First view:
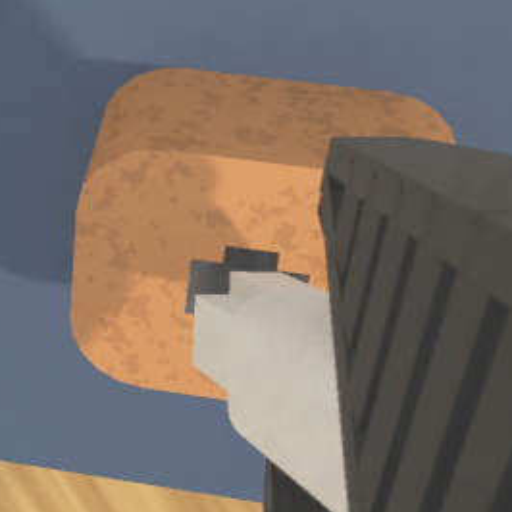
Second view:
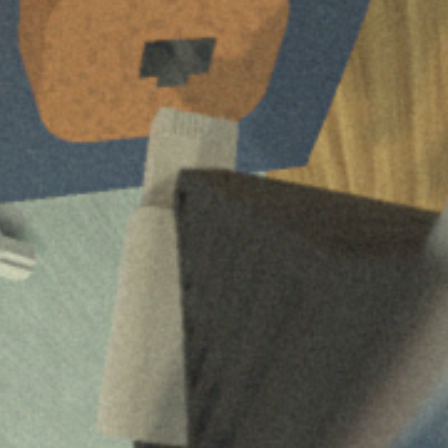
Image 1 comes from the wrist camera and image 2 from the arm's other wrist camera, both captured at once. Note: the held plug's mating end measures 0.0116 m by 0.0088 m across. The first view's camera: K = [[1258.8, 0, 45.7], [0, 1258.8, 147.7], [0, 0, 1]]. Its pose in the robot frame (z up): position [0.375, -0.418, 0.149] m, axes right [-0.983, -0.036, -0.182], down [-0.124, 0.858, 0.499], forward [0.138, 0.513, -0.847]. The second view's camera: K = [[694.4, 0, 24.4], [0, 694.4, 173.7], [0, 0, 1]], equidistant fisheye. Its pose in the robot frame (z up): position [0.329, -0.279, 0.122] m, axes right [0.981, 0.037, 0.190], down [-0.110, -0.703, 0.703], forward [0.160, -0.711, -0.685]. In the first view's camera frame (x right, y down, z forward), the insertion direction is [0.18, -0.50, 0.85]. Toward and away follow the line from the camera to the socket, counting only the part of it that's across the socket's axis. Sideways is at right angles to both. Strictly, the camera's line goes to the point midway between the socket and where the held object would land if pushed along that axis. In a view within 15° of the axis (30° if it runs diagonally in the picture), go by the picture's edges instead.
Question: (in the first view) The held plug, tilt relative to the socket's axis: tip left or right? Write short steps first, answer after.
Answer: Tip at (251, 329)
10 mm back along its center line: (291, 352)
If it were straight, that would be at (246, 400)
The difference has a component of 40.5 px right
At about 11.67 px/mm, that's 40.5 / 11.67 = 3.5 mm
Its rear end leans asin(3.5 / 10) = 20° that way, so its tip points left
=> Left

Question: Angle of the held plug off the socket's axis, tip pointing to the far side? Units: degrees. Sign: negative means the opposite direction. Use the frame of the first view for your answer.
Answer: 28

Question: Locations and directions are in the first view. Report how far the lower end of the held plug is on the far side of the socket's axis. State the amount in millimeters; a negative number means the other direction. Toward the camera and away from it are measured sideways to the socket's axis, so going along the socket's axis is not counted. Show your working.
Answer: The first view: tip at (251, 329), socket at (245, 294)
The second view: tip at (194, 121), socket at (177, 57)
Let g be the gap along the axis, d the offset away from the first view's camera, and s the offset to the right in the first view
s ≈ 0.8 mm
In the first view it looks 3.2 mm out along the axis: 0.6 g + 0.8 d = 3.2
In the second view it looks 9.2 mm out along the axis: 0.68 g - 0.63 d - 0.38 s = 9.2
Solving: g = 10.4 mm, d = -3.8 mm
=> -3.8

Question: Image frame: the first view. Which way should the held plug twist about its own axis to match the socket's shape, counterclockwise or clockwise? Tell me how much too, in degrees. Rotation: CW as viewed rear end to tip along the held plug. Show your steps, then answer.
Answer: Across its tip, its midline runs from (249, 375) to (254, 283)
Matched to the socket, that would run from (249, 375) to (253, 283)
So it's rolled about 1° clockwise
=> Counterclockwise, 1°
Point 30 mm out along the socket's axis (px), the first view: (228, 510)
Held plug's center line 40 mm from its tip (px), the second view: (158, 399)
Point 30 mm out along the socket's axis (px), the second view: (258, 199)
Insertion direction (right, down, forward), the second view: [-0.19, -0.70, 0.69]
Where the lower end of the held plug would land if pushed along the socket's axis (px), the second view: (169, 77)
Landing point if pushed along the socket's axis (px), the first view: (256, 264)
